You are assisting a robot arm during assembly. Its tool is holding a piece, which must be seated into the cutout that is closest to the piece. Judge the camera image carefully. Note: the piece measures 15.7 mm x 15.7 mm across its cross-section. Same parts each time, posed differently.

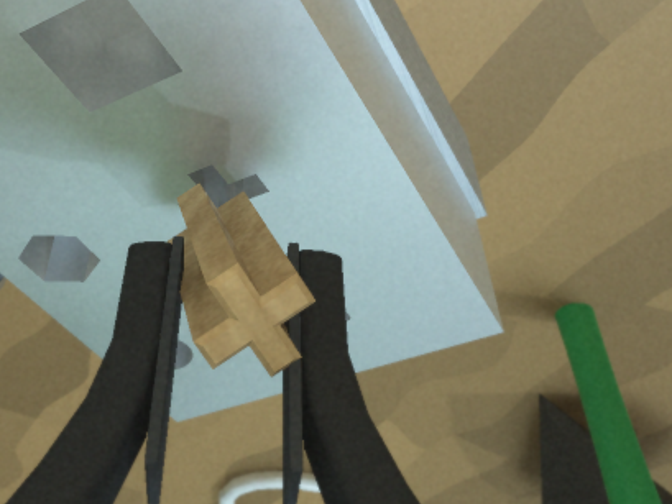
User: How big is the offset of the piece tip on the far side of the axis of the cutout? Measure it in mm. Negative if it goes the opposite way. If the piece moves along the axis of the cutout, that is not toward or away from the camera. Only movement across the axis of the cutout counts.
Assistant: 0.9
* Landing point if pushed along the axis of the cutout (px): x=213, y=200

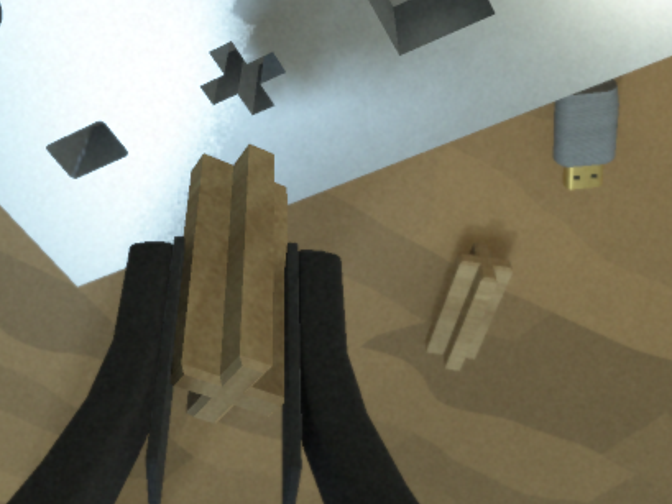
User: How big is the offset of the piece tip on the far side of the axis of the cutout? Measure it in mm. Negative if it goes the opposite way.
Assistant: 4.6
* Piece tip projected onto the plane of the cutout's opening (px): x=249, y=101

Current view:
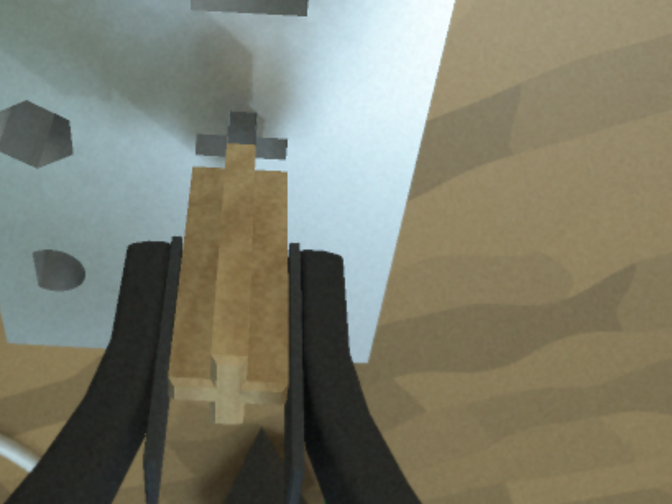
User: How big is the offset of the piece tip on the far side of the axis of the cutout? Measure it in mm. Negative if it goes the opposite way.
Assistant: 0.0
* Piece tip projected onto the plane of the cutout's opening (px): x=241, y=147

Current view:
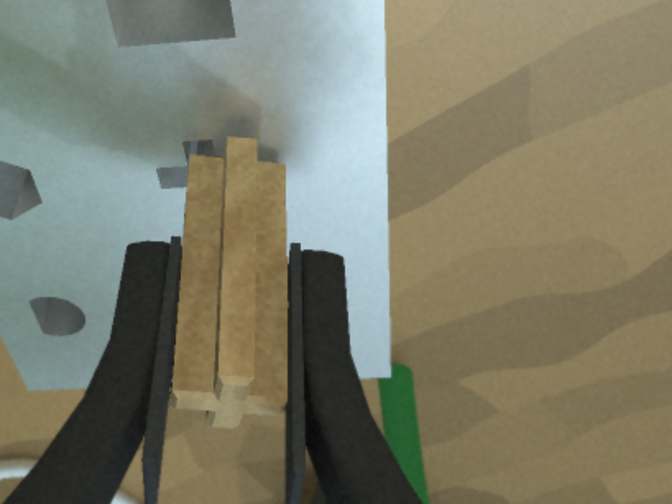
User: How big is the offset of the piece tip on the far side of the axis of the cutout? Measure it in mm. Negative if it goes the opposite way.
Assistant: -4.3
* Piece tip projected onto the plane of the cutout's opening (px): x=236, y=159

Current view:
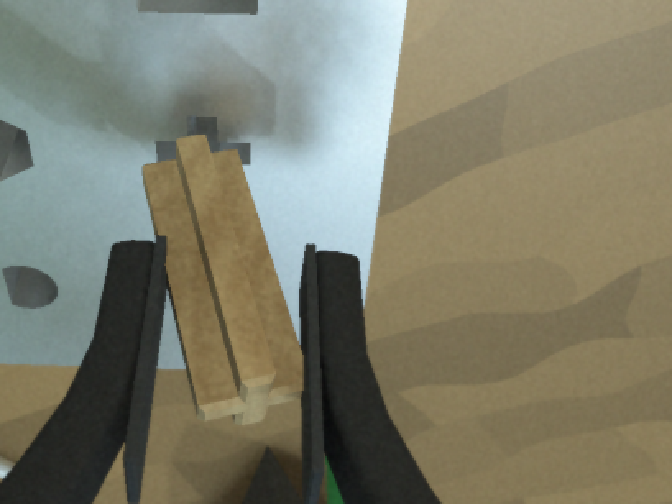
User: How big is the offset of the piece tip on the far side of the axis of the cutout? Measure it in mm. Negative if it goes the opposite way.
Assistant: -1.7
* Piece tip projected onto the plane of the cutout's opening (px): x=191, y=143

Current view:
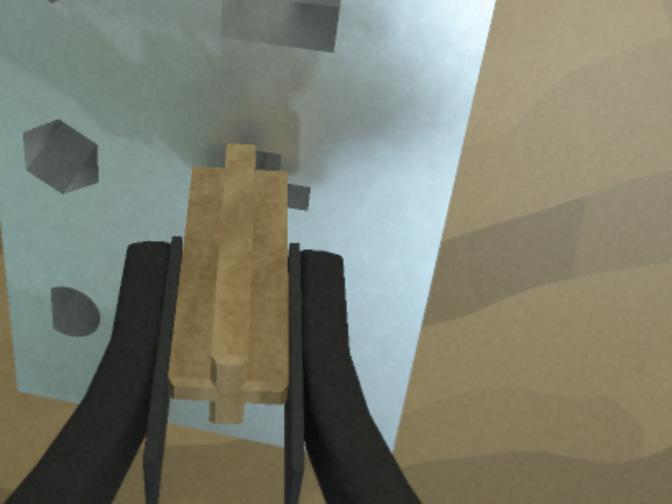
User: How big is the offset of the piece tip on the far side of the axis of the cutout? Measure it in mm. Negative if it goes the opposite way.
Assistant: -2.7
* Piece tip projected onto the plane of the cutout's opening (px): x=241, y=170
